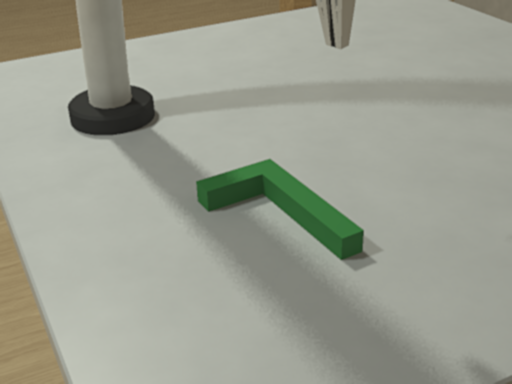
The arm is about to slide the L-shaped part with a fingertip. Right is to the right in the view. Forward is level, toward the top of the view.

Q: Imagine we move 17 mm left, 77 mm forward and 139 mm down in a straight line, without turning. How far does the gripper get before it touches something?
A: All the way
